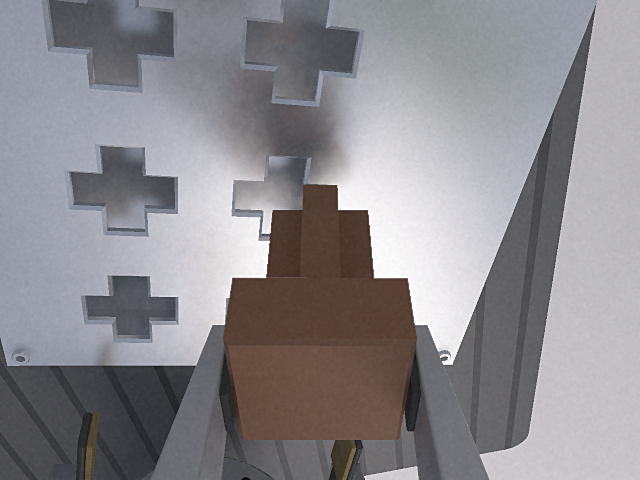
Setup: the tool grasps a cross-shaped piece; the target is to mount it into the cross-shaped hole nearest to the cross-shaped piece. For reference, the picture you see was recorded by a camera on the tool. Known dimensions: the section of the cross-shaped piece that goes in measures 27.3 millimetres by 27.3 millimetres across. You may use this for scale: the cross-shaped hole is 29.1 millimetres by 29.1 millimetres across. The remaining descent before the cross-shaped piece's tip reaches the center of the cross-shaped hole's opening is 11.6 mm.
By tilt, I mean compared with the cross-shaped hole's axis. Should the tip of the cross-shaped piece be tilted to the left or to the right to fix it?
The tip should be tilted to the left.
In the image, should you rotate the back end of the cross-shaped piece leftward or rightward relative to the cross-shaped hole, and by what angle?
Rightward, 8°
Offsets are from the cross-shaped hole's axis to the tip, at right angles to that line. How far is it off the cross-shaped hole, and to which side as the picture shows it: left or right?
9.8 mm to the right
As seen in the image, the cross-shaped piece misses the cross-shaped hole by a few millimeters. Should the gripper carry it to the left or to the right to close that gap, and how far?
To the left, 9.8 mm
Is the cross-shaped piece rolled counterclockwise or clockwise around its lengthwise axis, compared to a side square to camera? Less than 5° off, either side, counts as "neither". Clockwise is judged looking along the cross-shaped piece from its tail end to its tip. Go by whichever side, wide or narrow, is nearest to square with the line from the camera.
neither
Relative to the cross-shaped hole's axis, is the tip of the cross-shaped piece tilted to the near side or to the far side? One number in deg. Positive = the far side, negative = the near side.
-4
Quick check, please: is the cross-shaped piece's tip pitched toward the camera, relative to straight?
Yes
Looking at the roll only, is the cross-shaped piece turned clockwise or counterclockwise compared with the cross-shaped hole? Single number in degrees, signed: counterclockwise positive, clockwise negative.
8
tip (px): (320, 219)
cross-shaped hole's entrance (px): (283, 200)
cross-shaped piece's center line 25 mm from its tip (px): (320, 281)
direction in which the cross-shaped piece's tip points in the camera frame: [0.00, -0.67, 0.74]
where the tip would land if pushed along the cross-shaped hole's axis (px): (315, 198)
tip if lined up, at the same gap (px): (286, 222)
